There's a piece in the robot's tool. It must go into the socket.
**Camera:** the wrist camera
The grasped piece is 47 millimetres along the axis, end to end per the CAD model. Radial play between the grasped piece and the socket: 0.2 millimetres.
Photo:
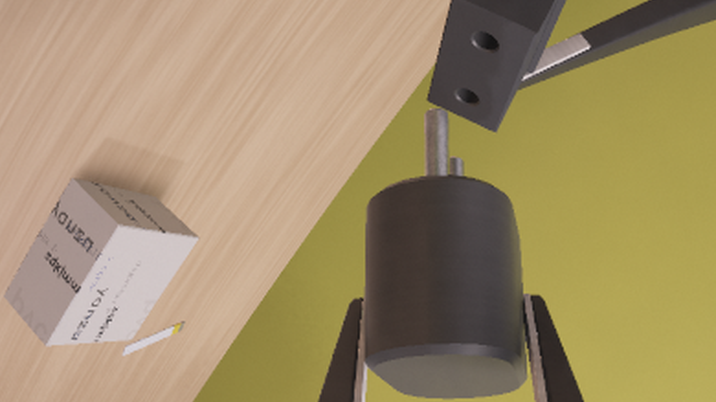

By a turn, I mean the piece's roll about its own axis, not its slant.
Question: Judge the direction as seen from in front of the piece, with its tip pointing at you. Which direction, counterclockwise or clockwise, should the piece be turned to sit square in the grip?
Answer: counterclockwise
